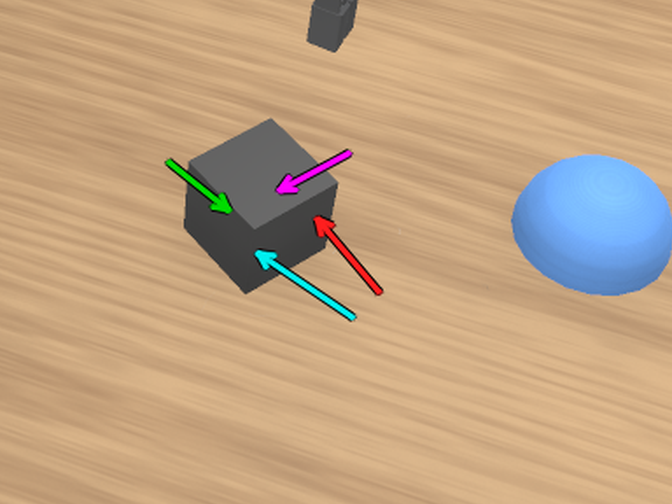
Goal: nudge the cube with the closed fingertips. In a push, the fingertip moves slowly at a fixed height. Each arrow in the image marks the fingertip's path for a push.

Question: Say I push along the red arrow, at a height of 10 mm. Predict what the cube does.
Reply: It slides, and turns counterclockwise by about 20° (seen from above).
